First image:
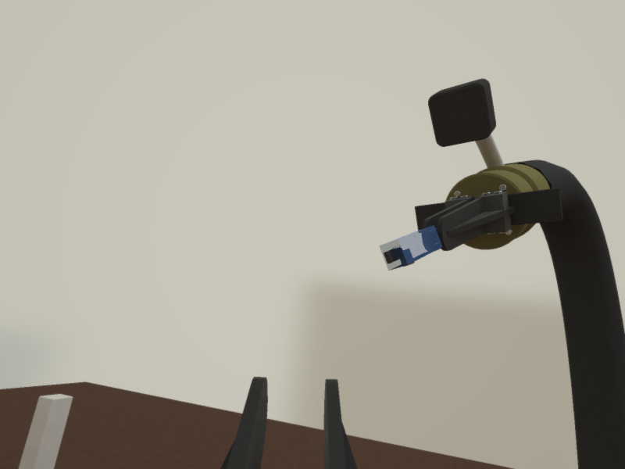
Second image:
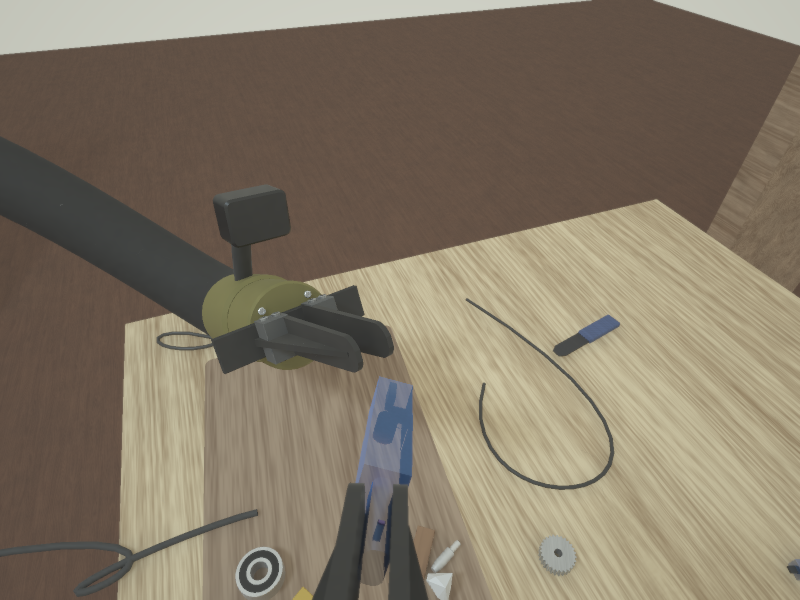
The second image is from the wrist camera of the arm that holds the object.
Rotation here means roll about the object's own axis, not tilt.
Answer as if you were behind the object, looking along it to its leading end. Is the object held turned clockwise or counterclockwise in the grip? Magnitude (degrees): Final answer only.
Clockwise, 14.0°

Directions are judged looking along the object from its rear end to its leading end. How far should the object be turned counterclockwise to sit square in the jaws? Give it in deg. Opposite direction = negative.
14.0

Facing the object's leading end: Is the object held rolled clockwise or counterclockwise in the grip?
Counterclockwise

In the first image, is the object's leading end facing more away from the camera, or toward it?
Toward
